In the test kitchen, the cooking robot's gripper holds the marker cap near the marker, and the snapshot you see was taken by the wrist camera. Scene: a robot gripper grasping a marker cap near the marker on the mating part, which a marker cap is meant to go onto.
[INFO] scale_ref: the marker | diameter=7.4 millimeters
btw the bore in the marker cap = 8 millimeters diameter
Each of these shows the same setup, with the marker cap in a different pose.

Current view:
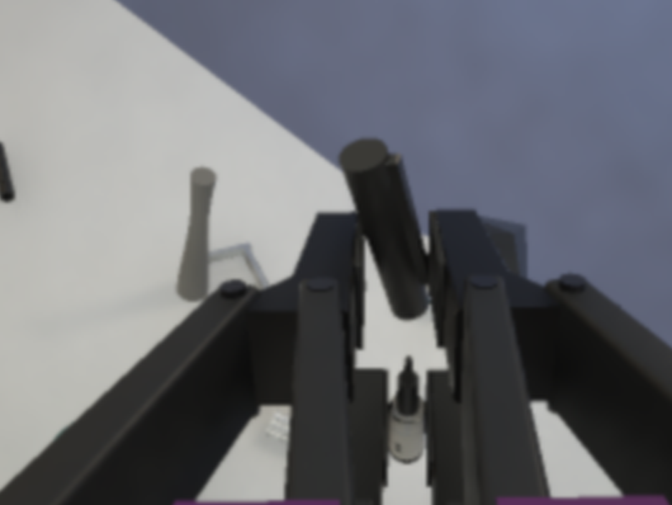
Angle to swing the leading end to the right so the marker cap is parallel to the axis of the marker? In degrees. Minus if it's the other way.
-12

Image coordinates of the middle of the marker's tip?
(408, 358)

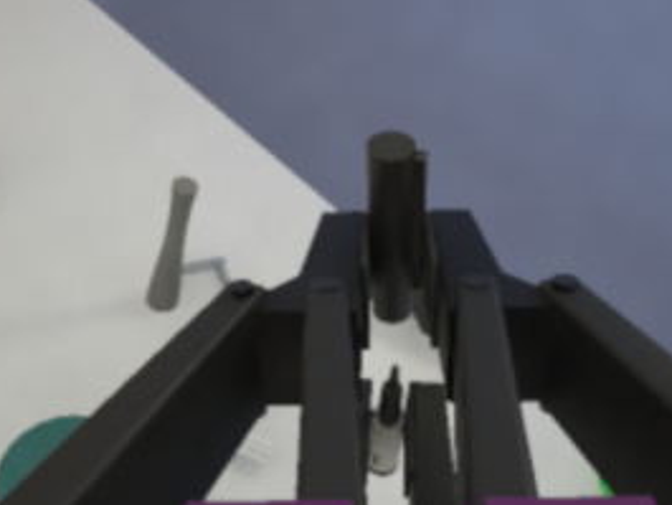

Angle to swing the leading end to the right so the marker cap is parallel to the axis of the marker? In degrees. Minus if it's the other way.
-5

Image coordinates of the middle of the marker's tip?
(395, 367)

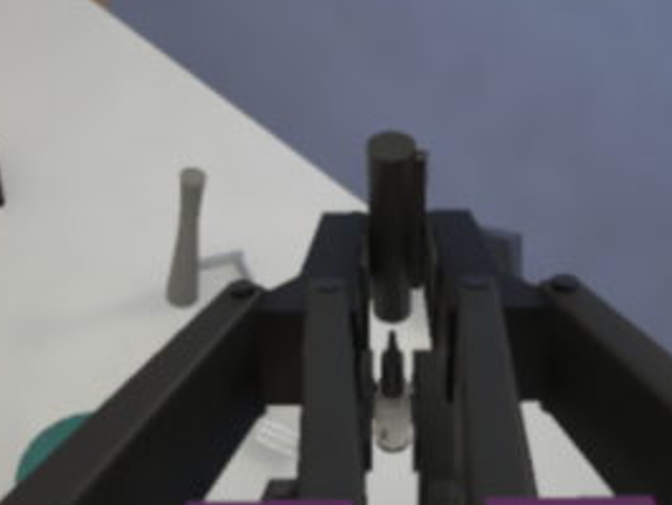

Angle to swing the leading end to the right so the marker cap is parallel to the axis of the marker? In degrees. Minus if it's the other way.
0

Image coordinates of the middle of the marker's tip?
(392, 333)

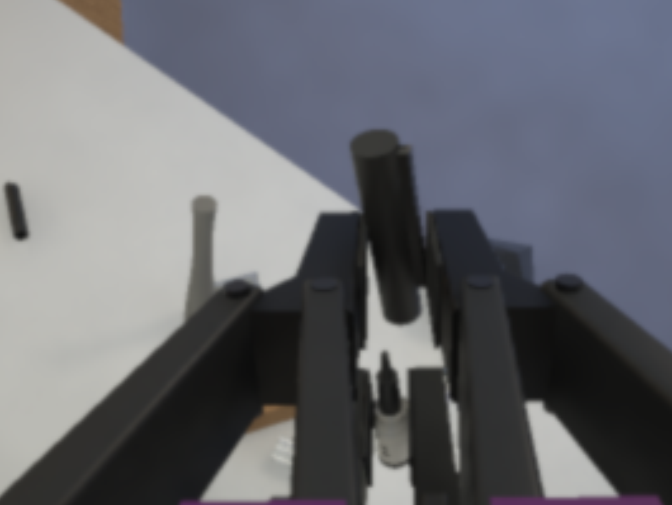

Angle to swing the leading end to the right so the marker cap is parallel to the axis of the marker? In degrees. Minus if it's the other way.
-4

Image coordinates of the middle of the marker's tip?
(384, 353)

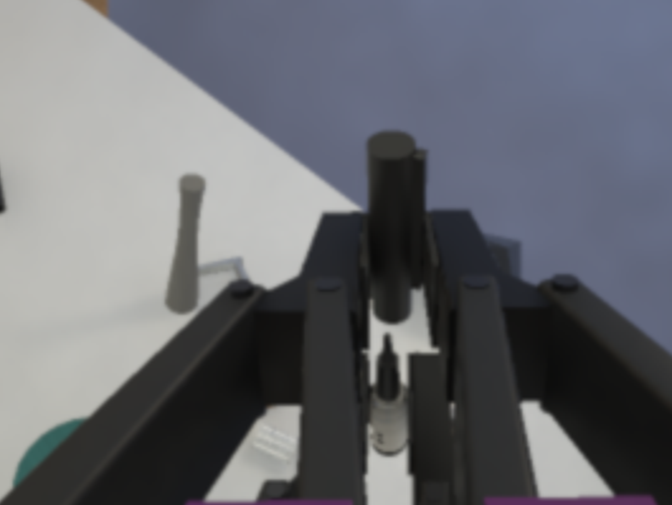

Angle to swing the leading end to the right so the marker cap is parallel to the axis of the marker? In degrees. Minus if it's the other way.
0

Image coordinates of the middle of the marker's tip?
(387, 335)

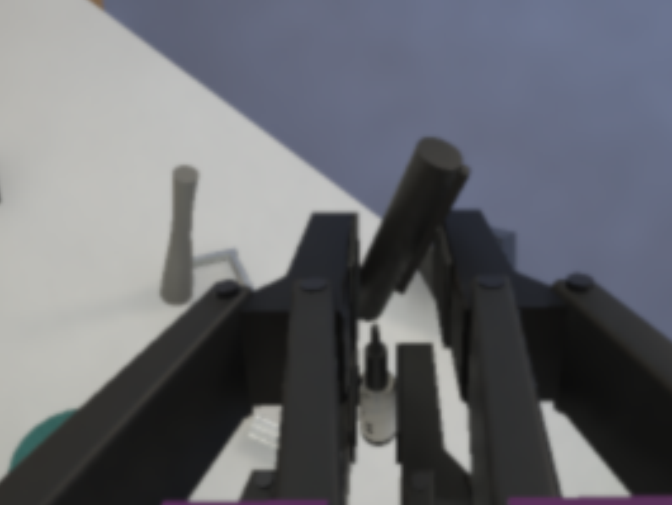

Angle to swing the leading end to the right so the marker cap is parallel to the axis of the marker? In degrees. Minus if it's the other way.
20

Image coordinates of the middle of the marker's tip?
(374, 326)

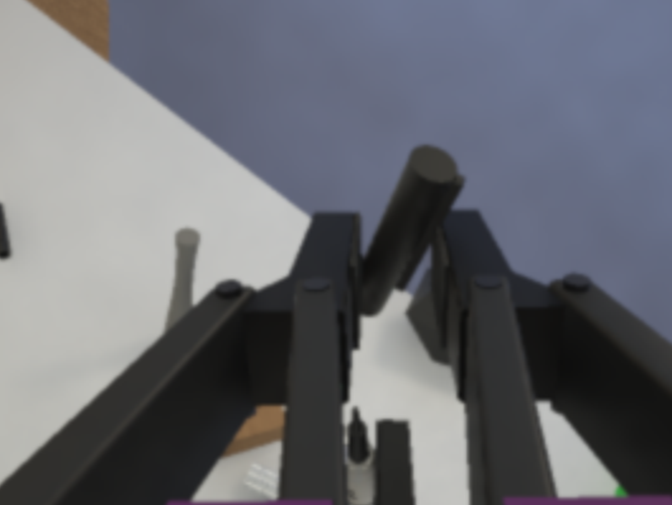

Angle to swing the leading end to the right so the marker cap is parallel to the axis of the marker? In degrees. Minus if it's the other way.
17

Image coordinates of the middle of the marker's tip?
(355, 409)

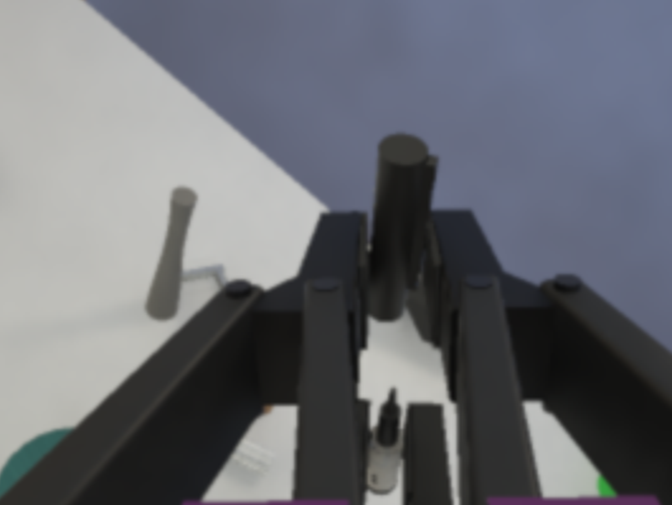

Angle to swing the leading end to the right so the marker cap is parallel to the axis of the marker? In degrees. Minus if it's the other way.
0

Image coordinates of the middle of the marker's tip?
(393, 390)
